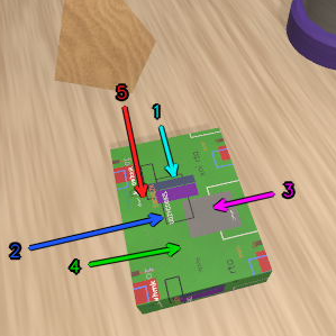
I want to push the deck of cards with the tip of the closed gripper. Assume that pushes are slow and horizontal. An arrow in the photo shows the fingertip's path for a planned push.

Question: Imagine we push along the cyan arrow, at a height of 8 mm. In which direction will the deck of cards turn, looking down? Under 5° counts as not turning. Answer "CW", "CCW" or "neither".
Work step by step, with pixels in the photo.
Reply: The push goes from (161, 127) to (173, 175).
In the photo, it goes mostly down.
The center of mass is at (184, 212).
The push's line passes through the center of mass.
Pushing down, through the center of mass, slides it with almost no turn.
Answer: neither
